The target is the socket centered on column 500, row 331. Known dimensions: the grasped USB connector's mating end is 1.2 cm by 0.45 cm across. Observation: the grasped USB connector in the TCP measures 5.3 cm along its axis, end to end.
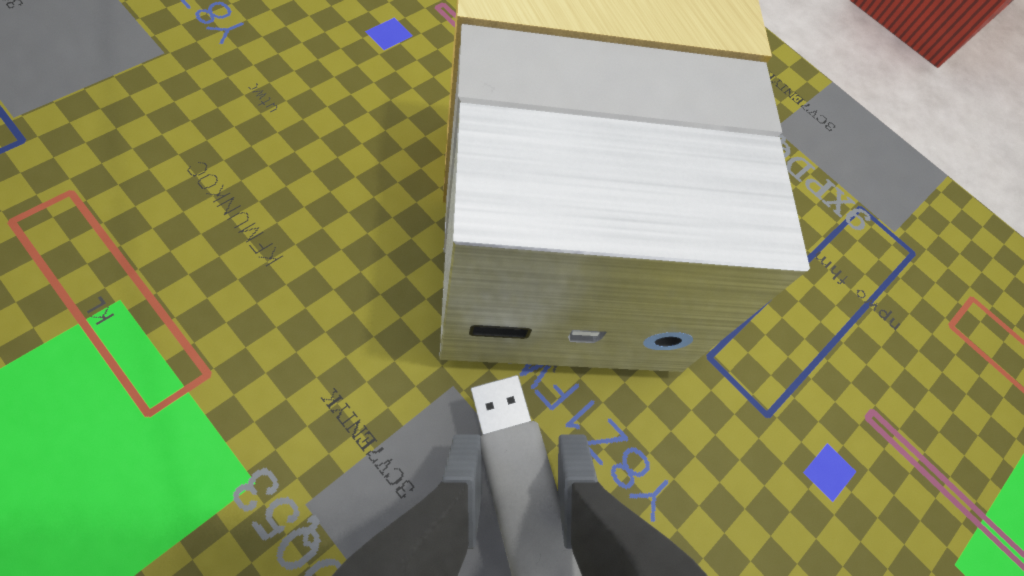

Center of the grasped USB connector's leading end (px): [494, 383]
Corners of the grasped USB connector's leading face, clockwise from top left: [470, 387], [517, 374], [518, 379], [471, 392]
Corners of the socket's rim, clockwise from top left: [474, 326], [528, 329], [525, 337], [472, 334]
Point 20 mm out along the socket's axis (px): [499, 416]
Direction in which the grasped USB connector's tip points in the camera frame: [-0.27, -0.89, 0.37]
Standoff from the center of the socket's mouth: 8 mm
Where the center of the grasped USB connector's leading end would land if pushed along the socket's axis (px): [495, 351]
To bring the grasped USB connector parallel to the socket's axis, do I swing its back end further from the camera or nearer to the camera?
Nearer
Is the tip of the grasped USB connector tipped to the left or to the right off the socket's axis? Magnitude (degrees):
Left, 15.6°
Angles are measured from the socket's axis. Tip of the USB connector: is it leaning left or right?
Left.
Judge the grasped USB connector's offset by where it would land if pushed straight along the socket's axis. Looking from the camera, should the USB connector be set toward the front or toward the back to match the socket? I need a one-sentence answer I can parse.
It should be set toward the front.
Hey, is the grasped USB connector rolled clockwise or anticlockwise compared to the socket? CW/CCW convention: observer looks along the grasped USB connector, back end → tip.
Anticlockwise
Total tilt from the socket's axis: 15.7°
